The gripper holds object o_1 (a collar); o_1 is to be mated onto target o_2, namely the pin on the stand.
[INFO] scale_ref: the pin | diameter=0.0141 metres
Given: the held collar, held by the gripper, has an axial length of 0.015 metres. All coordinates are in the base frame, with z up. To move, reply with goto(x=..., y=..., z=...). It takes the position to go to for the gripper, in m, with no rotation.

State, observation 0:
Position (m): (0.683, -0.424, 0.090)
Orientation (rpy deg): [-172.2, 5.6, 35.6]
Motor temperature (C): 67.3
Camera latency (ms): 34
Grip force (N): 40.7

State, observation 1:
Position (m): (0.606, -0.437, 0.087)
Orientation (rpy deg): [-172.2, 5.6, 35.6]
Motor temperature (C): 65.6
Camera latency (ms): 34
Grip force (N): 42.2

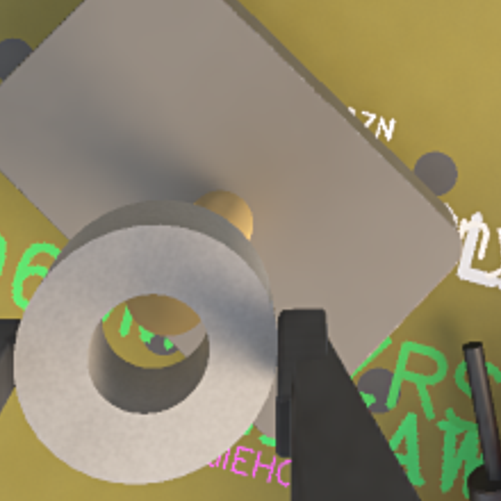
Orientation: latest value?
[-172.2, 5.6, 35.6]
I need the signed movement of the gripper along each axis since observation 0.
(-0.077, -0.013, -0.003)
